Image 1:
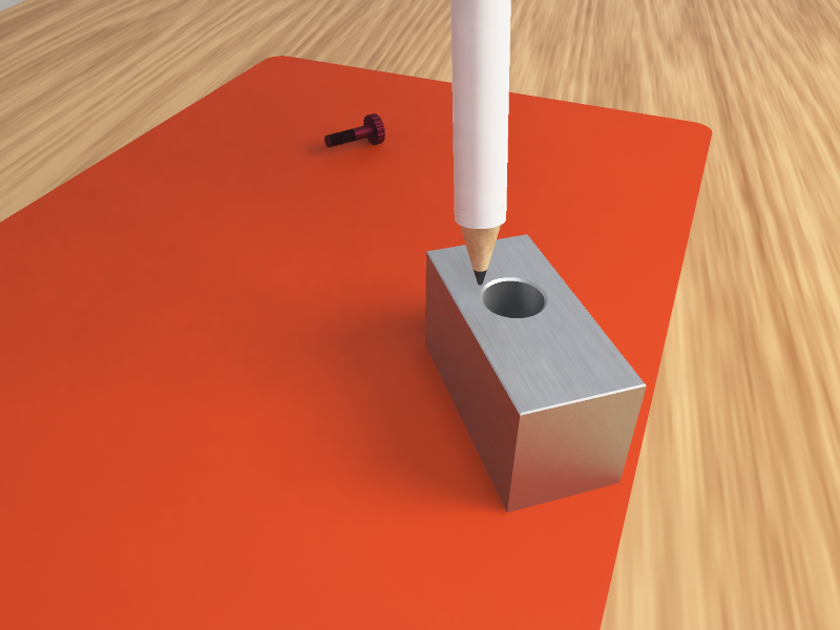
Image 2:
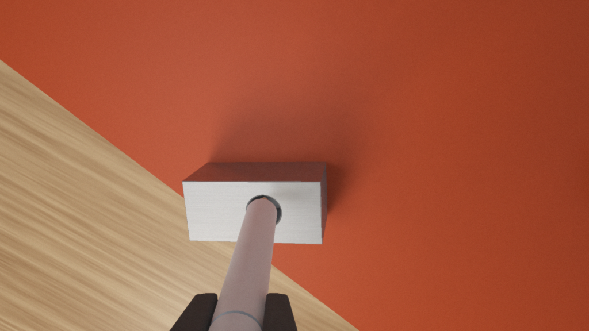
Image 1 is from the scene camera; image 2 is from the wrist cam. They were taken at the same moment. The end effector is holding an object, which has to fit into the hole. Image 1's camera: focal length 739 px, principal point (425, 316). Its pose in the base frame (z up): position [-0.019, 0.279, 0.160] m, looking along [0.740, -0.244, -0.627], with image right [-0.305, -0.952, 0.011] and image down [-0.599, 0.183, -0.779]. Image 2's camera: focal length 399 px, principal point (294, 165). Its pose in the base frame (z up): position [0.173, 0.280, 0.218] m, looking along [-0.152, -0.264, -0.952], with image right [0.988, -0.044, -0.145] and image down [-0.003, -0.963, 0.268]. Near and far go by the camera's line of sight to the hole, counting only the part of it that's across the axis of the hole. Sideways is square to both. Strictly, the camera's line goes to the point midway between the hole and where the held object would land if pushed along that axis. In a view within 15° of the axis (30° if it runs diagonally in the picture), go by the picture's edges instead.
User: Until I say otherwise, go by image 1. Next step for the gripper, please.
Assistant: Tilt the object's back end 4° right and 8° towards the camera, pivoting on its leading end. Move the object 9 mm right and 2 mm away from the camera. Then slide it straight in.
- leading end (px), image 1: (480, 283)
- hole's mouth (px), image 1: (513, 297)
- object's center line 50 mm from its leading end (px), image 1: (480, 97)
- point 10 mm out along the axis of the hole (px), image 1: (516, 267)
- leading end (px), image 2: (264, 198)
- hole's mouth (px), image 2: (263, 212)
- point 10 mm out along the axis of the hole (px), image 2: (259, 220)
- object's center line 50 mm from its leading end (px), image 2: (254, 245)
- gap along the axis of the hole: 5 mm
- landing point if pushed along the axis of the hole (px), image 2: (267, 194)
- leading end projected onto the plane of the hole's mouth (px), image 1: (479, 298)

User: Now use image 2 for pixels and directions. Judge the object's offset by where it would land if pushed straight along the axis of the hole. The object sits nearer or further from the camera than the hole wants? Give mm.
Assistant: Nearer, 9 mm.

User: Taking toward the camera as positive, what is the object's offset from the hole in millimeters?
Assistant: 9 mm
